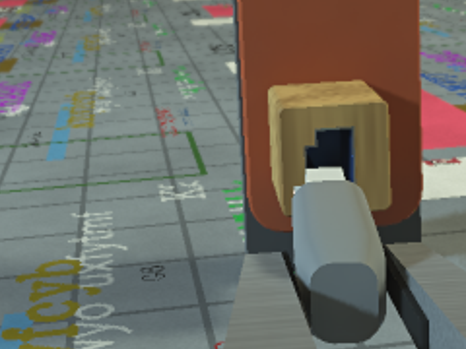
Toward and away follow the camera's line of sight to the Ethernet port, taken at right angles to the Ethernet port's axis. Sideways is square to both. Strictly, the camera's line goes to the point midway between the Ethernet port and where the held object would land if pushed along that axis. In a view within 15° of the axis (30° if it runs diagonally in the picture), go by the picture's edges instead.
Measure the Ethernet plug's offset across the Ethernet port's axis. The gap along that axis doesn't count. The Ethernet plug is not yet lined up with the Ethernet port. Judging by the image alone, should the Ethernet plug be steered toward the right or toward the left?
Toward the right
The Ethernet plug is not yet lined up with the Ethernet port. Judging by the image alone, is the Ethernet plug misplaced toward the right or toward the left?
Toward the left
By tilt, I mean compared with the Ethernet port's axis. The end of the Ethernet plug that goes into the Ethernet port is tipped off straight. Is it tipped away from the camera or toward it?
away
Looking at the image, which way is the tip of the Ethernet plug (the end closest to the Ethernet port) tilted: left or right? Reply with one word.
right
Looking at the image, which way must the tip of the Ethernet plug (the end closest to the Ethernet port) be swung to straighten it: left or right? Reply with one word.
left
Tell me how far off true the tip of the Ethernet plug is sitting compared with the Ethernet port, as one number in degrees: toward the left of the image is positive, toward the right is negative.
-4°
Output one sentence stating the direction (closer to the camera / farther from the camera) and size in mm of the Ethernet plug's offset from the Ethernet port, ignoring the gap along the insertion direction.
The Ethernet plug is 1.7 mm farther from the camera.
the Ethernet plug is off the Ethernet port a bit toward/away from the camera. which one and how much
away, 1.7 mm
